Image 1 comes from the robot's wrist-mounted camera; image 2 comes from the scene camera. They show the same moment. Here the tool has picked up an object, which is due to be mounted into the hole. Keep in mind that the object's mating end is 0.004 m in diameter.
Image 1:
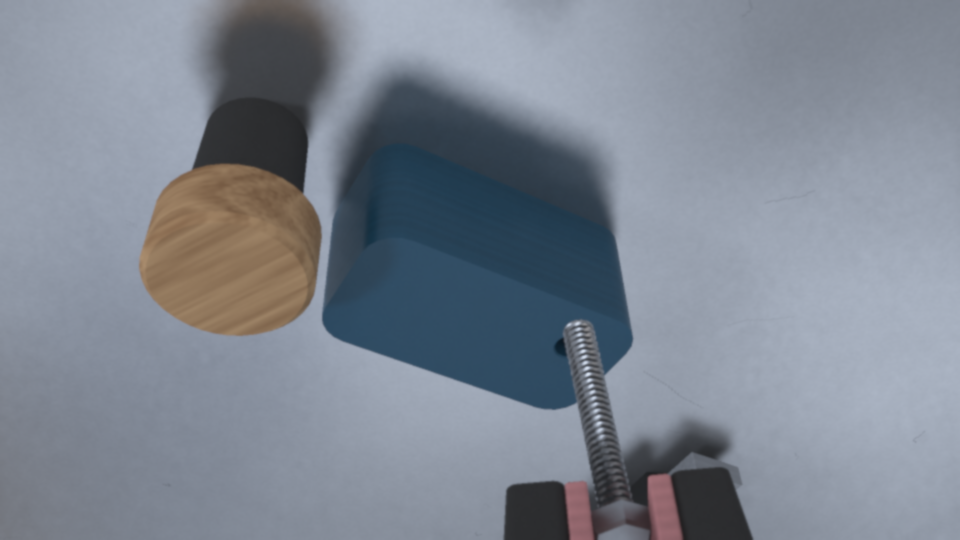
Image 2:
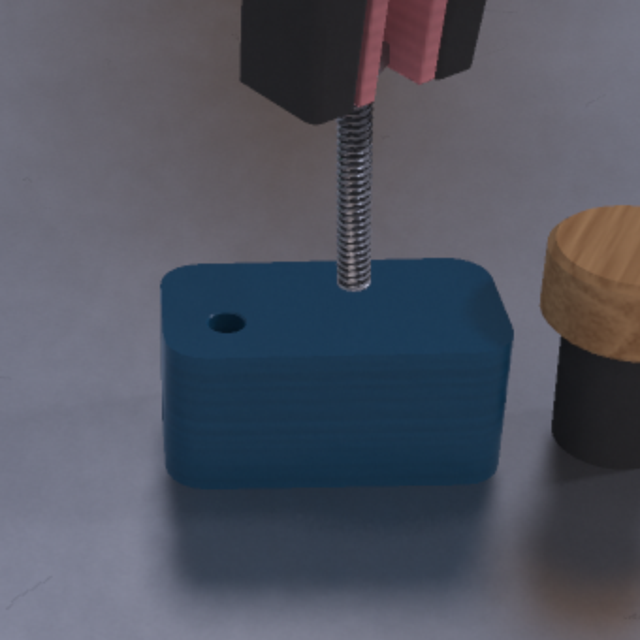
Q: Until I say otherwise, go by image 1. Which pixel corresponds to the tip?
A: (578, 329)

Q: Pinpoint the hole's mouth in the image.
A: (570, 347)

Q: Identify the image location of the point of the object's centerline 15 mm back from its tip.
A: (598, 423)

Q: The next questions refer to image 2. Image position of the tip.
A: (353, 283)

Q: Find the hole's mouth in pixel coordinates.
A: (226, 322)

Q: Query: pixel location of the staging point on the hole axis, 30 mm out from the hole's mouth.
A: (229, 116)

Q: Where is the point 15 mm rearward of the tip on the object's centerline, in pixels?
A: (354, 171)

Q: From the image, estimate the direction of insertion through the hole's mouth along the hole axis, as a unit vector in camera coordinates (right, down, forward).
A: [0.05, 0.86, 0.50]

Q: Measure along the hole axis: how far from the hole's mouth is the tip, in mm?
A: 17 mm

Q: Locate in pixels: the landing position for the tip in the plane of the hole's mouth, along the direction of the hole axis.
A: (346, 405)

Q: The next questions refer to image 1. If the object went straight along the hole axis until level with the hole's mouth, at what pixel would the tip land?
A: (566, 236)

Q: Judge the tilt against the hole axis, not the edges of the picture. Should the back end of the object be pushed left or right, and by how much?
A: Left, 4°

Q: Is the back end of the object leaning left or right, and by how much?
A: Right, 4°

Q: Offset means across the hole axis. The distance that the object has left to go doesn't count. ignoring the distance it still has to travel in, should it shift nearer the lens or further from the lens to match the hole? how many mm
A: further from the lens, 23 mm

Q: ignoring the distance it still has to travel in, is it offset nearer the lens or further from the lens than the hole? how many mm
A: nearer the lens, 23 mm
